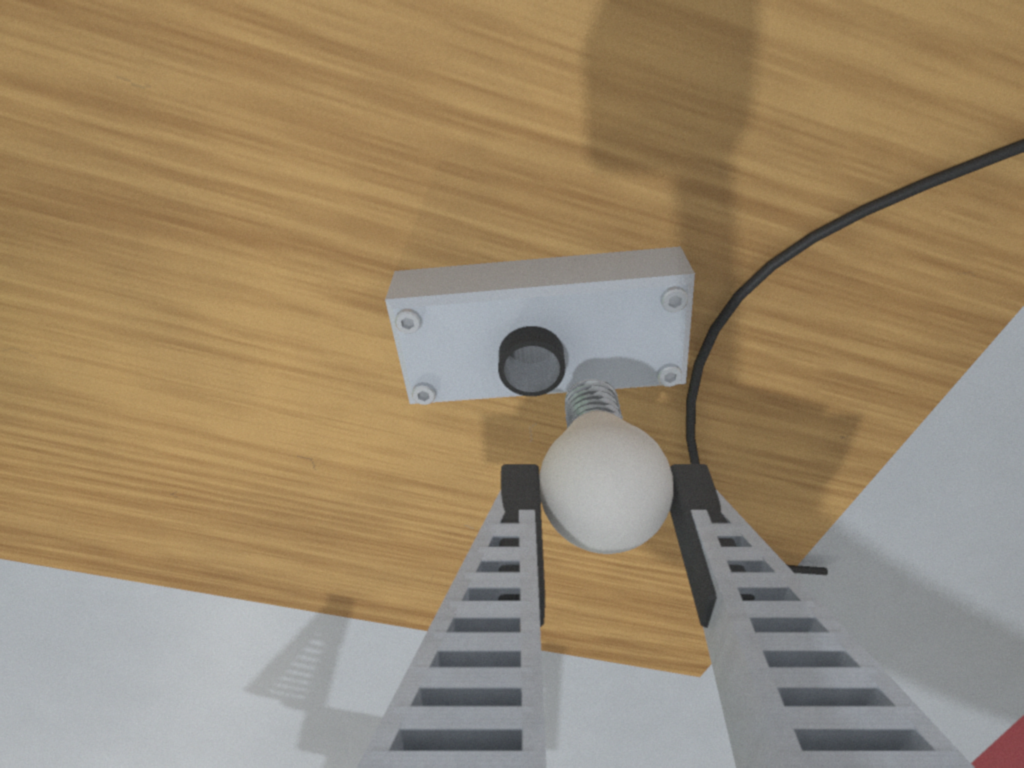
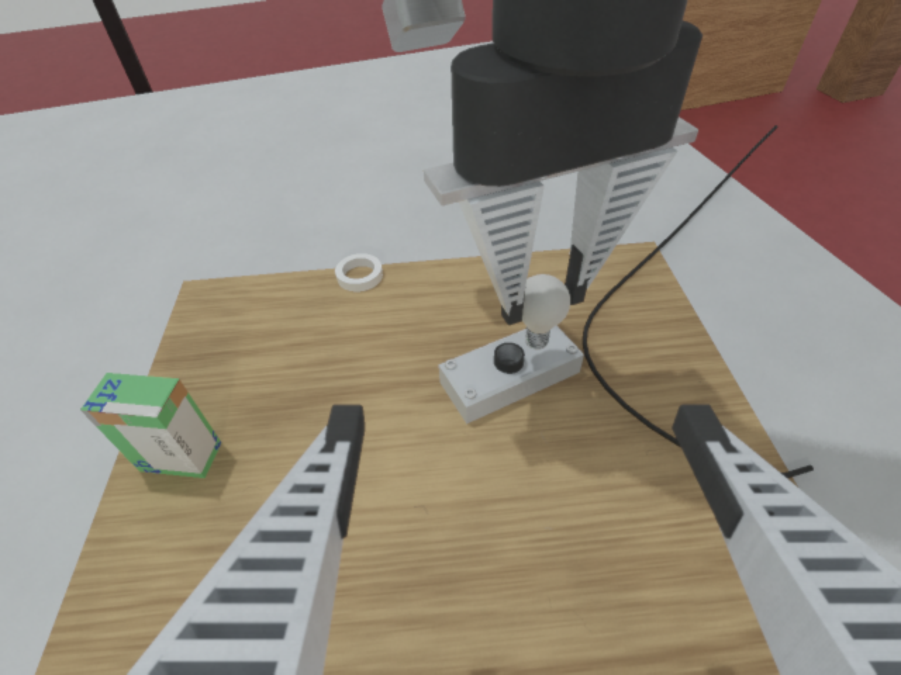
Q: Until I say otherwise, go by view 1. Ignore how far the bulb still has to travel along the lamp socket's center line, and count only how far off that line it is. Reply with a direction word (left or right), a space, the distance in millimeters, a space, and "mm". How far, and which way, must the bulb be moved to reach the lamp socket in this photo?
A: left 14.5 mm
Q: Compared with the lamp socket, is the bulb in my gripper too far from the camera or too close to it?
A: It's too far from the camera.
